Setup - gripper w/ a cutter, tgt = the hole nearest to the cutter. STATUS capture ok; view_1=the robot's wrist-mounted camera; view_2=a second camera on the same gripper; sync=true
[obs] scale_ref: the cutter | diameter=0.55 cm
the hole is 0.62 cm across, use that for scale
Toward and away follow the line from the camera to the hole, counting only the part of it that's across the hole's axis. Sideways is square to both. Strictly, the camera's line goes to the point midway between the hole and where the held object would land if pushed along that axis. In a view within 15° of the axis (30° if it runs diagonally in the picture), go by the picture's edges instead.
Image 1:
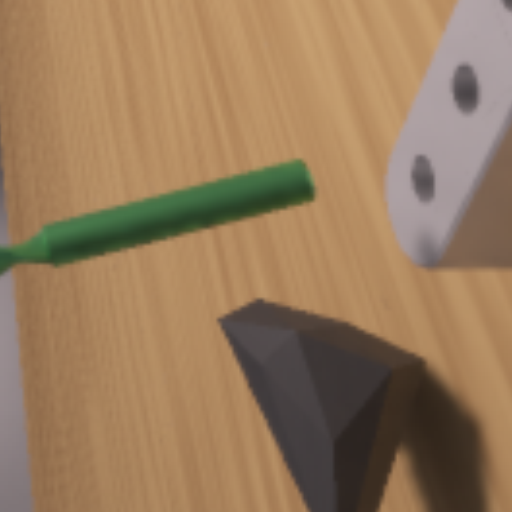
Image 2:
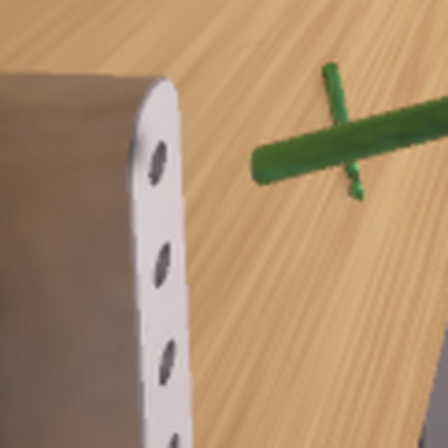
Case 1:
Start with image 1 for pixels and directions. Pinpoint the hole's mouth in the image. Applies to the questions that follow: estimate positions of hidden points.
[423, 179]

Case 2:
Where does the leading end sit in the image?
[310, 178]

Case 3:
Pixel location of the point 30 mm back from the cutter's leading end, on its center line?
[82, 237]

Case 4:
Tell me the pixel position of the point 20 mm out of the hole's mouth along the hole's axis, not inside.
[268, 176]

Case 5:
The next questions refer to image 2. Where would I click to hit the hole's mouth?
[158, 163]

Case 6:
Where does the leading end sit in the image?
[257, 166]

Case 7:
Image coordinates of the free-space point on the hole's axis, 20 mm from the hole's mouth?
[294, 167]

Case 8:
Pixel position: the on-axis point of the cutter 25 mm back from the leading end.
[414, 124]

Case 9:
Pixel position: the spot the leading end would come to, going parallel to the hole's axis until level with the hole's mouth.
[157, 163]

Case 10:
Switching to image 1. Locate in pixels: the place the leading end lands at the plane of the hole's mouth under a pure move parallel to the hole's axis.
[423, 180]

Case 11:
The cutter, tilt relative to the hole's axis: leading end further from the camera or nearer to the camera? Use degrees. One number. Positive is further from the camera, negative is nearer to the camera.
-14

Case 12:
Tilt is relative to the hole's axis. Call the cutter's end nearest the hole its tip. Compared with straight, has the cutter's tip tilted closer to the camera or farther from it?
Closer to the camera.

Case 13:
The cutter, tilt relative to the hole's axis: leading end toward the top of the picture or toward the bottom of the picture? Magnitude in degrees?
up, 15°

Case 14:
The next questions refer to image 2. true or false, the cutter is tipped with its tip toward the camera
false

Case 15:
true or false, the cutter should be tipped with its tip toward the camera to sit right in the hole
true

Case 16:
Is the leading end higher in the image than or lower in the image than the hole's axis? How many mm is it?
0 mm
